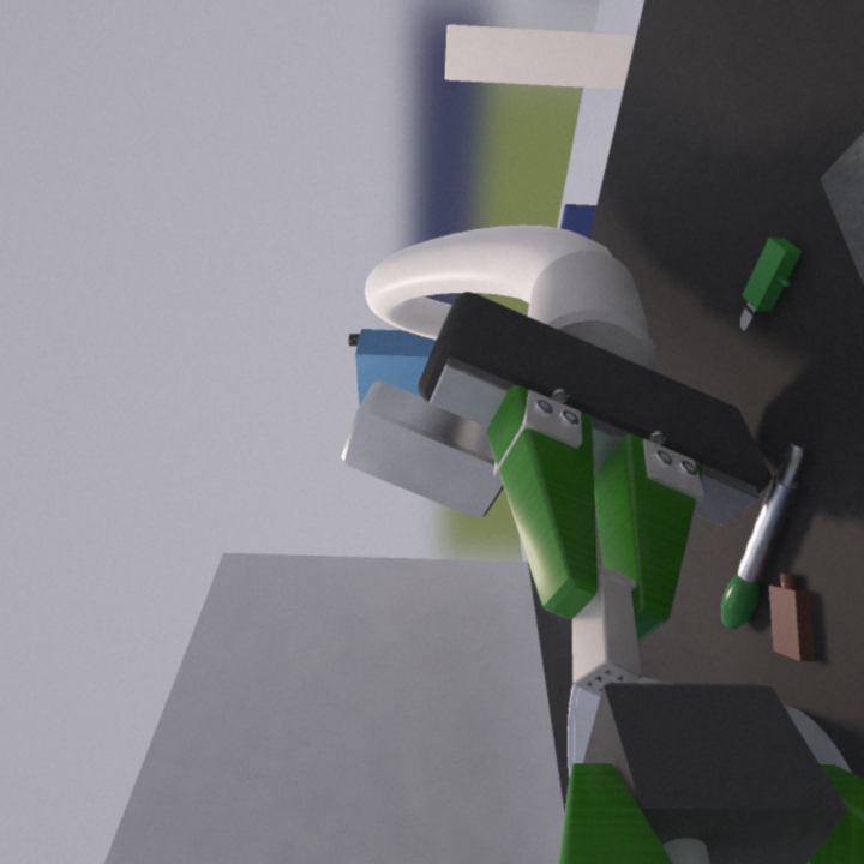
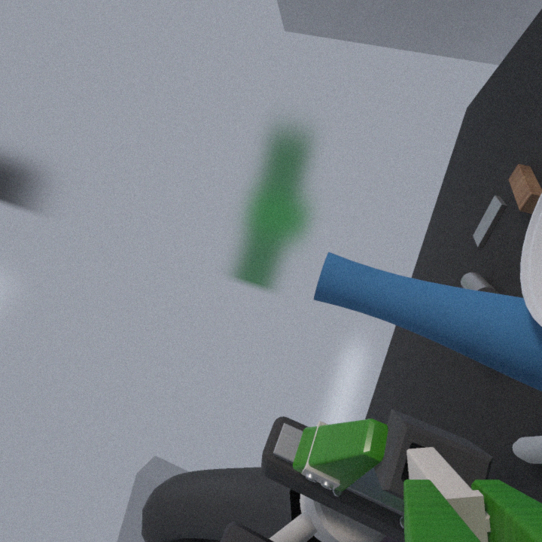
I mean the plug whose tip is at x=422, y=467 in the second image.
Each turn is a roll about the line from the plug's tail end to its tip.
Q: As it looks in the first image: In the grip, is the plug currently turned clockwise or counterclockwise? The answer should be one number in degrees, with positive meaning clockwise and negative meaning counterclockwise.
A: +5.0
